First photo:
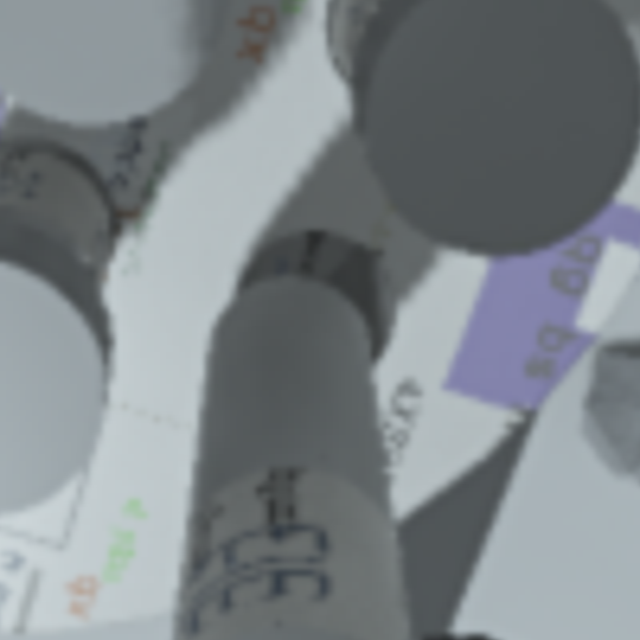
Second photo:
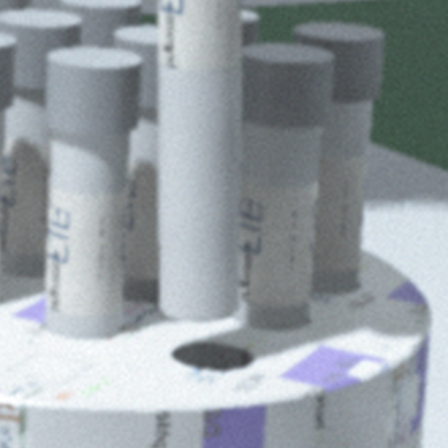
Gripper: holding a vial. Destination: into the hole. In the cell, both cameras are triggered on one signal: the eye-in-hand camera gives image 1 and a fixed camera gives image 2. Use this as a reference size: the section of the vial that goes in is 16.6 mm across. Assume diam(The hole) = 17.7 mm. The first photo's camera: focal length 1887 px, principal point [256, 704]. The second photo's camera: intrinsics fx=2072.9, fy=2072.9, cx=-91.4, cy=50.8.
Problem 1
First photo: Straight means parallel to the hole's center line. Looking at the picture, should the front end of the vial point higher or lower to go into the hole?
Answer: lower
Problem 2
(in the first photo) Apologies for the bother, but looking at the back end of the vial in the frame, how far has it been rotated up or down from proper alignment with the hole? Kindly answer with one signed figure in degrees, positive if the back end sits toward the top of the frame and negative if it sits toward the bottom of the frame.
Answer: -2.2°
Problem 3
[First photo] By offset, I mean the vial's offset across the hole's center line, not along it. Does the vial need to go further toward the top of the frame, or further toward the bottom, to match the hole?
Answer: Further toward the top
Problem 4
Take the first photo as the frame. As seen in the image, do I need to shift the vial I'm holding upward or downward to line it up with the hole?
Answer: upward
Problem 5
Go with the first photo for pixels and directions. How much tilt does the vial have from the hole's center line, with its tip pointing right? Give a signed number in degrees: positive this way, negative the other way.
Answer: 2.7
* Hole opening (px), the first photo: [313, 314]
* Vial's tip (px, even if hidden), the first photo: [289, 354]
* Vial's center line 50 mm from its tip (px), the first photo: [290, 552]
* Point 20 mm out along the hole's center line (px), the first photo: [326, 366]
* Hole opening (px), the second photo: [212, 356]
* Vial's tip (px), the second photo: [199, 309]
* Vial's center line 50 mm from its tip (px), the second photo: [200, 77]
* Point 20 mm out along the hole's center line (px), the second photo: [217, 265]
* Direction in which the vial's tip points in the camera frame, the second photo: [0.03, 0.97, 0.23]
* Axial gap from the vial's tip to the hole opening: 10 mm
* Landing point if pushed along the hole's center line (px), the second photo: [197, 357]
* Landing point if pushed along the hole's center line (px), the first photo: [284, 328]
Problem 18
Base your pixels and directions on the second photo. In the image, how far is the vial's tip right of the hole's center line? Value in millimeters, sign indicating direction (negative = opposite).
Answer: -3
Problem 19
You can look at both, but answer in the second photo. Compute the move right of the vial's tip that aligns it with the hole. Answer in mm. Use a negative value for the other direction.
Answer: 3
